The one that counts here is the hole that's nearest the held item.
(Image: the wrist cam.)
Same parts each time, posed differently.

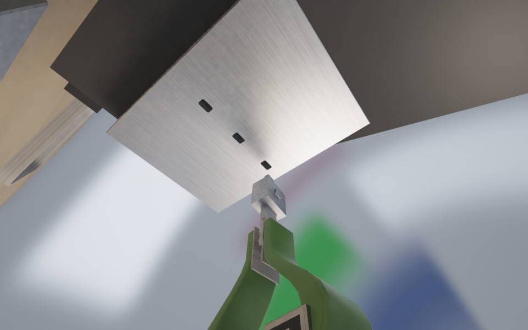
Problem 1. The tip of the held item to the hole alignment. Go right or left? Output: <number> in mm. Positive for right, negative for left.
-2
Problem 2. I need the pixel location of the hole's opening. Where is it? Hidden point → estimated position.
(266,165)

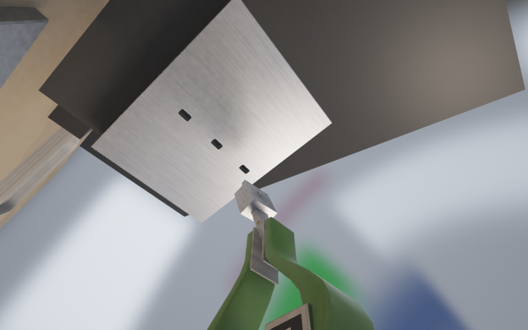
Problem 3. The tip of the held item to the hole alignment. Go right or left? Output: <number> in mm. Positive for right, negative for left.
-1
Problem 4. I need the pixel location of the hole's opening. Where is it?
(244,169)
